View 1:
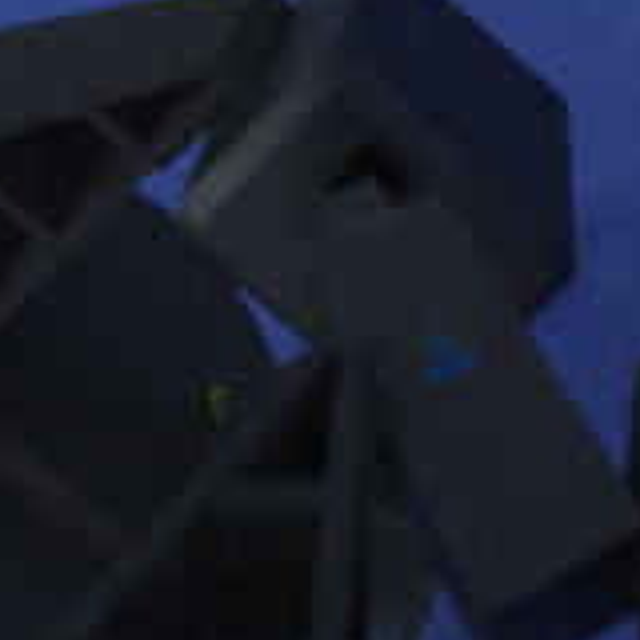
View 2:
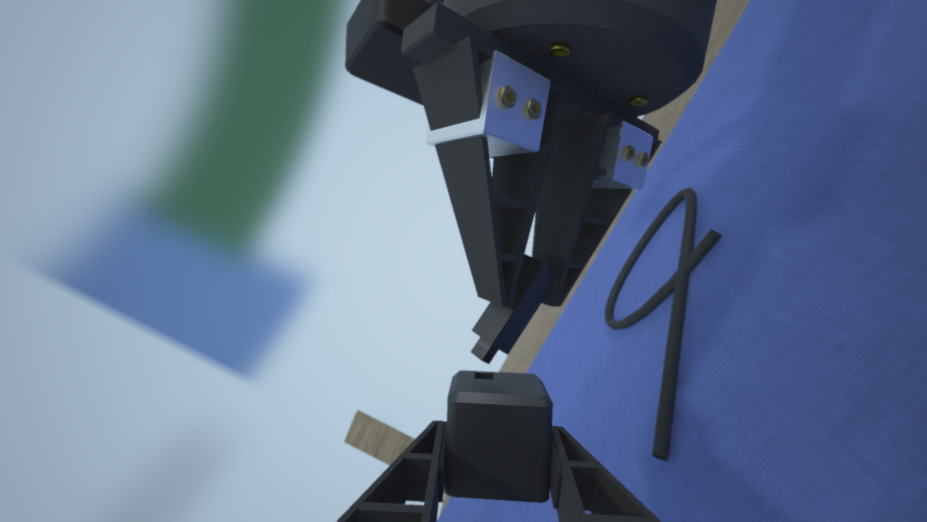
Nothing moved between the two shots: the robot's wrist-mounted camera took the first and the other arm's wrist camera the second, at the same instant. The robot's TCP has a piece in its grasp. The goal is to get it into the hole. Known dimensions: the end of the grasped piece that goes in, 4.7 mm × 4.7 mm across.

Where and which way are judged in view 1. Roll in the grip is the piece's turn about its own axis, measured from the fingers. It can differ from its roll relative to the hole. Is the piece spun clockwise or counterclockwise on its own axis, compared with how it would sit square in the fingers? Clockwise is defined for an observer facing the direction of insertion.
counterclockwise
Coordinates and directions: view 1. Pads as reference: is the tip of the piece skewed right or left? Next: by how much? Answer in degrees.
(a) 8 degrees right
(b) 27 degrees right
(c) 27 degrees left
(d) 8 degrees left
c
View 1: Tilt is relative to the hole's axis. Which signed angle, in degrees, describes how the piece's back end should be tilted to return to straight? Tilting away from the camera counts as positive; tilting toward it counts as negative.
-10°
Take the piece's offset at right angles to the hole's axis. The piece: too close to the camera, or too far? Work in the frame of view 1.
Too close
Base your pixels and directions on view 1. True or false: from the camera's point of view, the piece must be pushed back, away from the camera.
True
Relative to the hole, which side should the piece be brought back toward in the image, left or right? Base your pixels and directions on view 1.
Right
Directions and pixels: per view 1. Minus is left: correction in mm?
1 mm
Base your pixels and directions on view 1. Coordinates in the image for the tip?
(348, 210)
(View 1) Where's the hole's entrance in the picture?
(370, 186)
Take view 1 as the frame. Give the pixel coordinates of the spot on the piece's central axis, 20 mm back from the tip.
(471, 429)
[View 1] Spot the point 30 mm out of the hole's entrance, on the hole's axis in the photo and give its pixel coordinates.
(319, 458)
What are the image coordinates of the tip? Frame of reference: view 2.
(479, 358)
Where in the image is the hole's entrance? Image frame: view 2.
(484, 375)
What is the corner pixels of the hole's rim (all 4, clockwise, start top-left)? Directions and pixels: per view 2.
(475, 372), (493, 373), (493, 379), (474, 378)
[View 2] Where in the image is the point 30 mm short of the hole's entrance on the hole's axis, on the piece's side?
(487, 273)
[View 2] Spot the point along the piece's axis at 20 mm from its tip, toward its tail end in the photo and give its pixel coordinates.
(517, 301)
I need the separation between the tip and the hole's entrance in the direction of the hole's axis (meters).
0.005
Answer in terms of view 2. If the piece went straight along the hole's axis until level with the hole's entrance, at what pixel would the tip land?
(478, 375)
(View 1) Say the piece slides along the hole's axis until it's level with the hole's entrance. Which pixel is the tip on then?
(355, 174)
